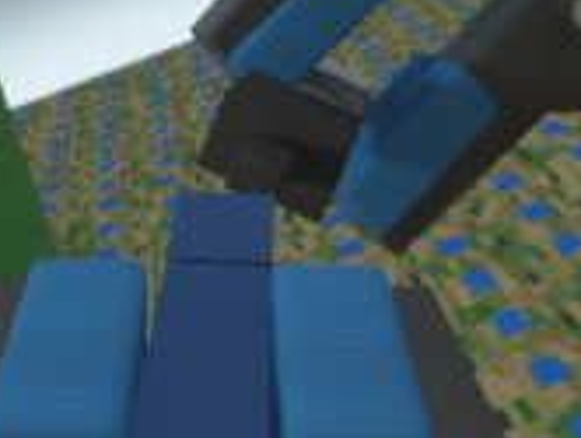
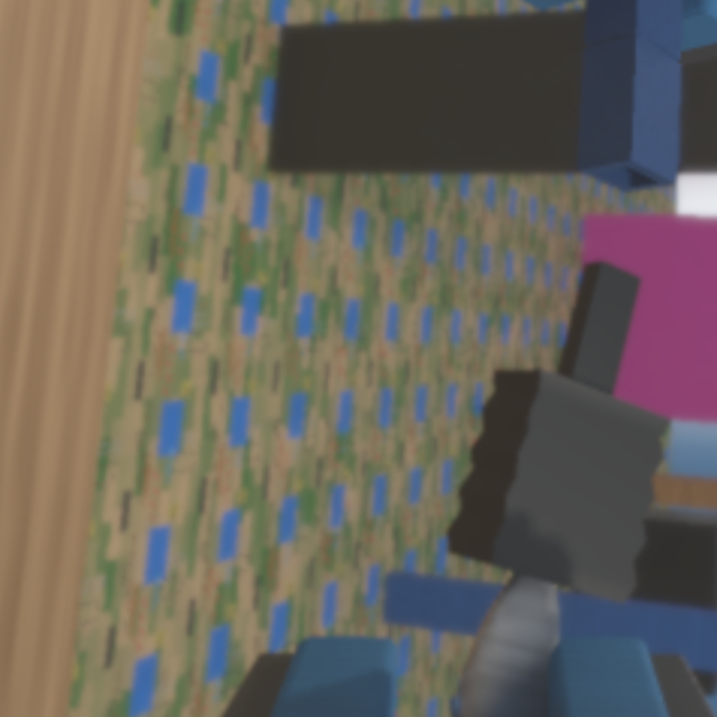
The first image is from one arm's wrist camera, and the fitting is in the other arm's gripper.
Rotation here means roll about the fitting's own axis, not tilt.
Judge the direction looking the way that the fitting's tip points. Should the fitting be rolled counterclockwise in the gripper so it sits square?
Yes
